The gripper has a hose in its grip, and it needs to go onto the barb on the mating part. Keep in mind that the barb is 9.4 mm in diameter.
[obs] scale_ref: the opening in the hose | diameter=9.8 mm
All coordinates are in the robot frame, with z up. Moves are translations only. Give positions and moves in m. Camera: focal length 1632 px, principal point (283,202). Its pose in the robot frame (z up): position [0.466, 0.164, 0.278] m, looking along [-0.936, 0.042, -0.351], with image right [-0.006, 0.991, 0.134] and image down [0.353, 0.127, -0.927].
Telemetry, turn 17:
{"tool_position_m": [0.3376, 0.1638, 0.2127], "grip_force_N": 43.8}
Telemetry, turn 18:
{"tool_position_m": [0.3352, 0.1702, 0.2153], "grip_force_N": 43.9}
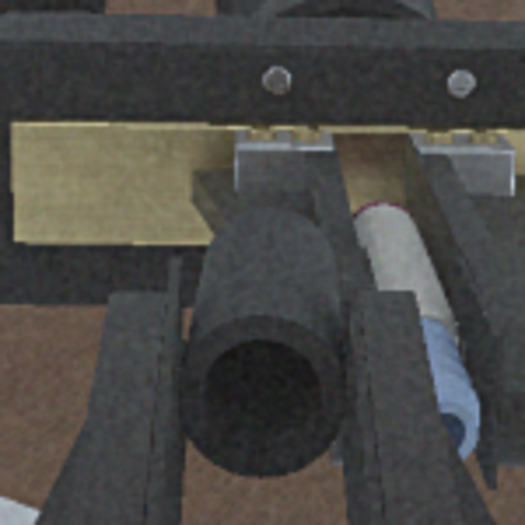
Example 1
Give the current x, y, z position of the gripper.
[0.3352, 0.1702, 0.2153]

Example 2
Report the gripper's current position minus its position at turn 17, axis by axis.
[-0.0024, 0.0064, 0.0026]

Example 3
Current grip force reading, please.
43.9 N
